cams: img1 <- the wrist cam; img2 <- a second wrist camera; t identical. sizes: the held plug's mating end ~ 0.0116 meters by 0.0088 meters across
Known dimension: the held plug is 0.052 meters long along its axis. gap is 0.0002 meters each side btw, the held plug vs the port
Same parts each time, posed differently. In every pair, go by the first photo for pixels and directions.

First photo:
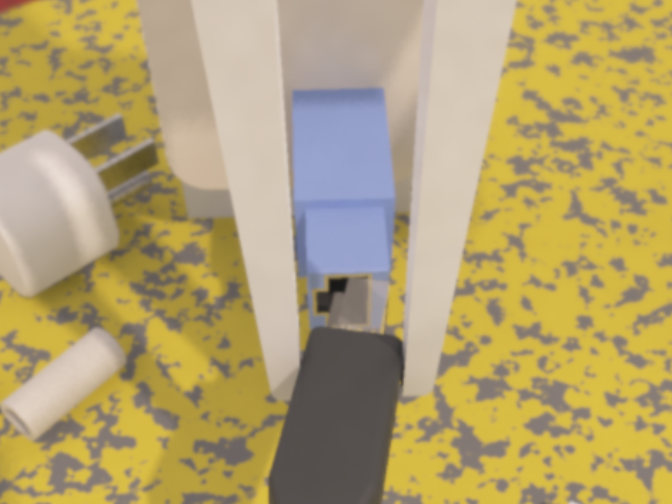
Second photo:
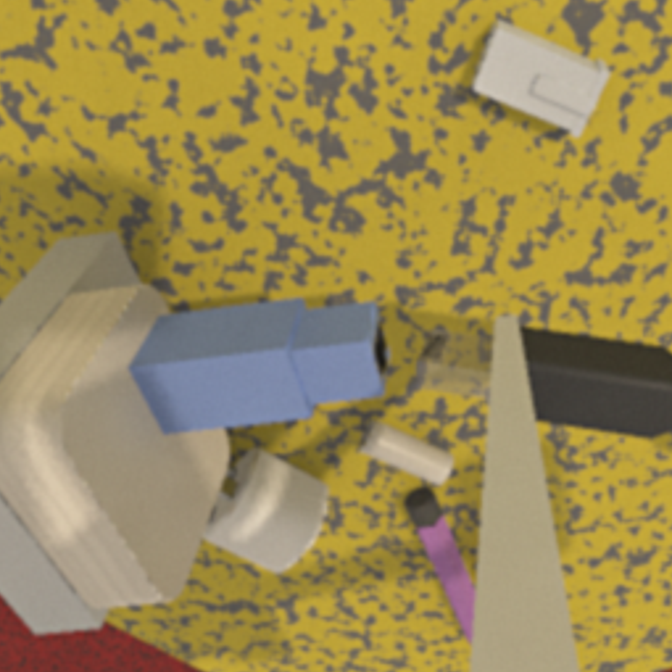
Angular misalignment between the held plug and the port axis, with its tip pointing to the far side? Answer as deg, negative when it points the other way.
+12

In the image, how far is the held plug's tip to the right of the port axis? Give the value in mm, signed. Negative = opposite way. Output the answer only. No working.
+3.3

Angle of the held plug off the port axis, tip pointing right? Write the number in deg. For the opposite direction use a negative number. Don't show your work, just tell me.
+10

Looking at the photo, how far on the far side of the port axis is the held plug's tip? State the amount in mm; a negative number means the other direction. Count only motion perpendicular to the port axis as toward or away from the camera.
-9.0

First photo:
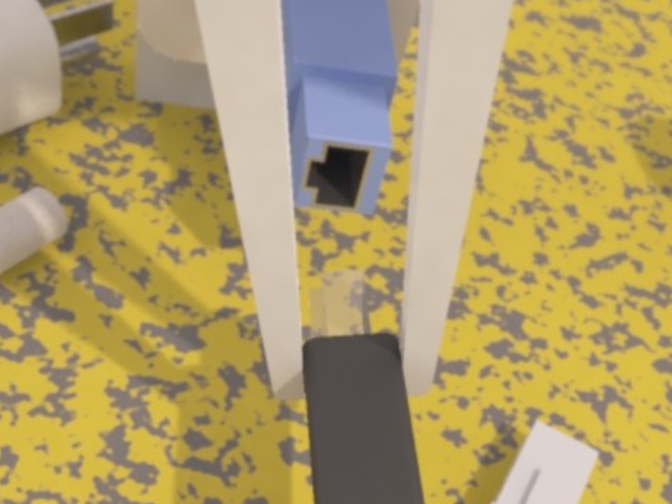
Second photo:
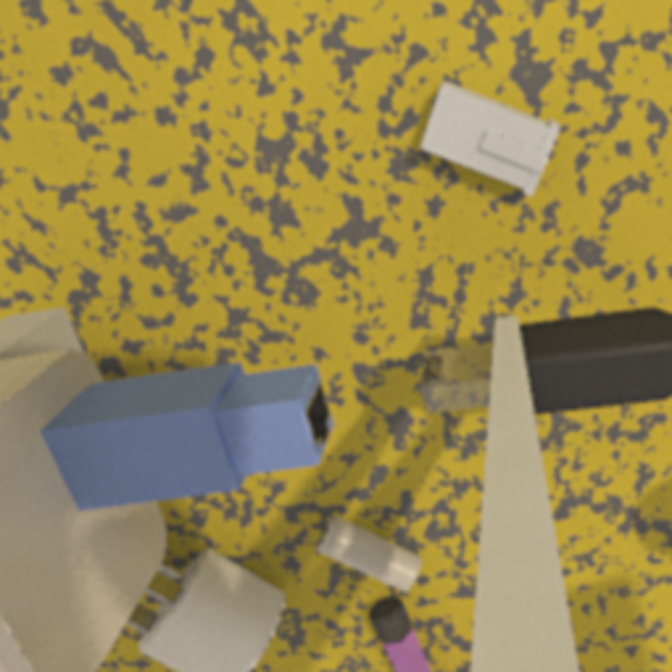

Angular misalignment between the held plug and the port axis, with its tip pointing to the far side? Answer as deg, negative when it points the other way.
+3

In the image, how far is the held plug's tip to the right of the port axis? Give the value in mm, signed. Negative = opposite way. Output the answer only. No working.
-1.7

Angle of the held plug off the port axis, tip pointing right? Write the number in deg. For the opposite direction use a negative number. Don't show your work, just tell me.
-1

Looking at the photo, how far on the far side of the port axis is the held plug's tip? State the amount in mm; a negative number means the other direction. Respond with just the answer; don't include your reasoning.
+6.6

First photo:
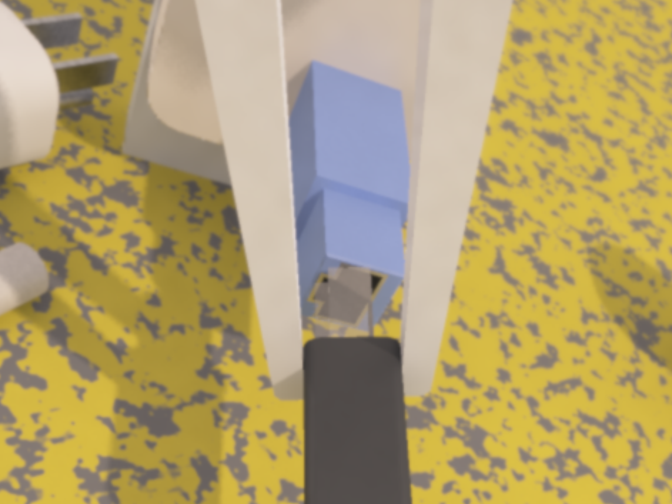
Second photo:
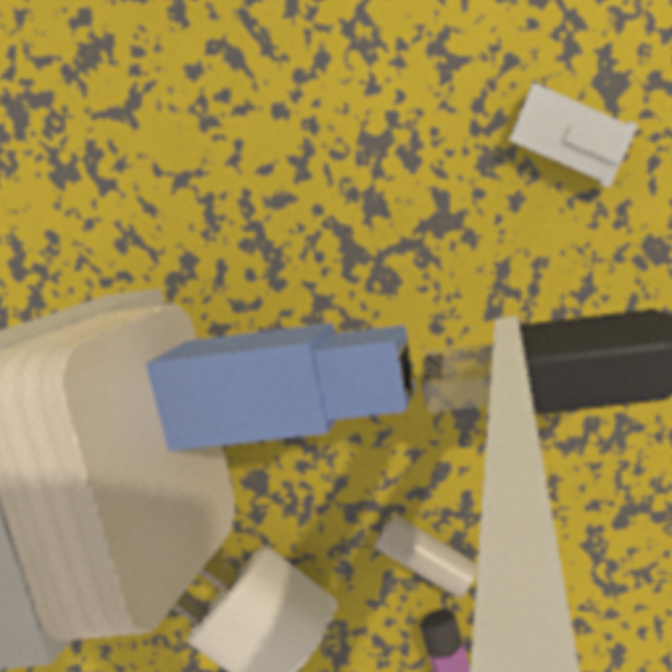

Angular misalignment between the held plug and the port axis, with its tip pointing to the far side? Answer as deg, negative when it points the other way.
-1

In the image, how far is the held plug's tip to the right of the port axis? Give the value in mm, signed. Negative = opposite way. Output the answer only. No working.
-0.1

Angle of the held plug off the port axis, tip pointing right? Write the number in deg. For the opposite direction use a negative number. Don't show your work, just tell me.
+1

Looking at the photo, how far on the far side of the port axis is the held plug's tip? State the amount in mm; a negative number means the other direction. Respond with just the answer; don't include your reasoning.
-5.3
